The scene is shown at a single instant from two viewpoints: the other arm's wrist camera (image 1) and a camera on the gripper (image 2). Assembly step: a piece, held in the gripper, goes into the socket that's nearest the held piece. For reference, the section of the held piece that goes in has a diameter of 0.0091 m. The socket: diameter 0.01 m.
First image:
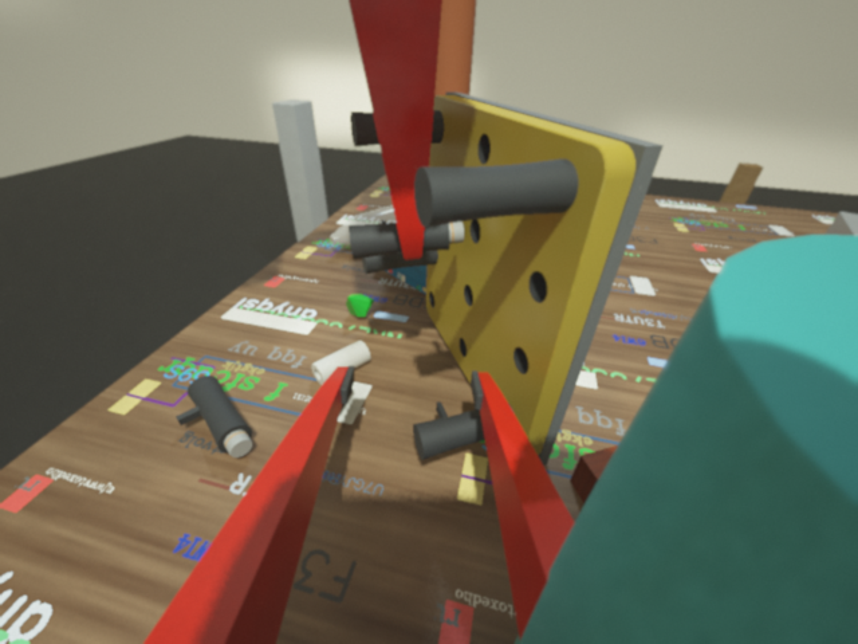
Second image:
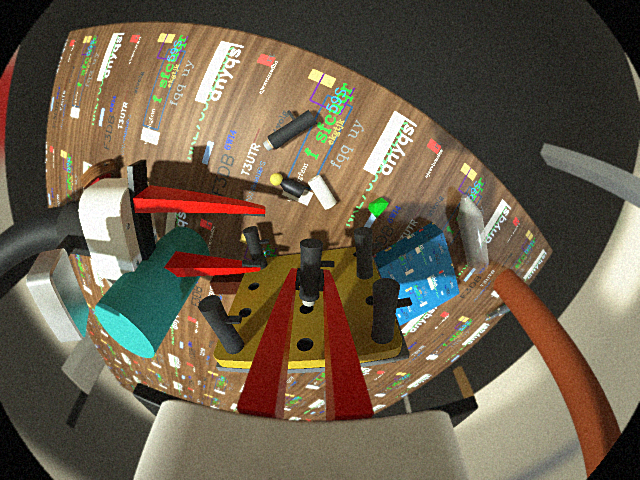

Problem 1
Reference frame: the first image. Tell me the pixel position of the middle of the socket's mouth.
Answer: (475, 230)
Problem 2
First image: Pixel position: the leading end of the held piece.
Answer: (461, 231)
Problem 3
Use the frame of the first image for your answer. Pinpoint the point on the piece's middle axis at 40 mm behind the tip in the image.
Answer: (366, 240)
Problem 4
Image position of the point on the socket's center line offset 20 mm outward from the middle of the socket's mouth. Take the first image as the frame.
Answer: (430, 236)
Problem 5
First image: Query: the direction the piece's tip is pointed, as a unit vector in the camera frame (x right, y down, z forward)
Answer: [0.99, -0.12, 0.09]
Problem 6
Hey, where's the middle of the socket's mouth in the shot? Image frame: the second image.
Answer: (306, 308)
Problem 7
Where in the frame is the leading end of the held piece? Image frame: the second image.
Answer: (308, 302)
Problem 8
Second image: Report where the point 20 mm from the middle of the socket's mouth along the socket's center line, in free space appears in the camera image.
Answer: (301, 287)
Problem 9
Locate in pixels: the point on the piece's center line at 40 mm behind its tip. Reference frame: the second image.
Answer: (311, 252)
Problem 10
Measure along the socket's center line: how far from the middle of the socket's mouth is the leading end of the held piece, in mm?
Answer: 5 mm
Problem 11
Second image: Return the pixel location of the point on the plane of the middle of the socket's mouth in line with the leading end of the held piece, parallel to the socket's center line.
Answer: (310, 307)
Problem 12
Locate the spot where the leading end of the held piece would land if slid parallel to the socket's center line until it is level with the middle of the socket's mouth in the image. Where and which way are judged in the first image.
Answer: (472, 230)
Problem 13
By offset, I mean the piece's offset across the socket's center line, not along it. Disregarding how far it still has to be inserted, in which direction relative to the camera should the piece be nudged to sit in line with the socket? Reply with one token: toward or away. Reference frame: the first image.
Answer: toward
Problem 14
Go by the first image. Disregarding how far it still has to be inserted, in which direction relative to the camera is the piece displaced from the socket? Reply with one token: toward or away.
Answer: away
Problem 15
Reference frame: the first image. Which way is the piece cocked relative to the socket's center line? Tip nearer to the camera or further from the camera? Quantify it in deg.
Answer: Nearer, 11.8 degrees
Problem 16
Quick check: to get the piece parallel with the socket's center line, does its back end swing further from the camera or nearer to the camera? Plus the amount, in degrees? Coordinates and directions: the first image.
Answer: Nearer, 11.8 degrees
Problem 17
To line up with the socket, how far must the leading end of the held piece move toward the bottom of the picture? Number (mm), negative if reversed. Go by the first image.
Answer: 0
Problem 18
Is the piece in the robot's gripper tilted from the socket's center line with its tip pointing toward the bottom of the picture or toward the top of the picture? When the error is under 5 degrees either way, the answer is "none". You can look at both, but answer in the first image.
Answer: none
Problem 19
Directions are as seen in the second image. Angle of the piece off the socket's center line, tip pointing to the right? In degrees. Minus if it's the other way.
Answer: -11.7
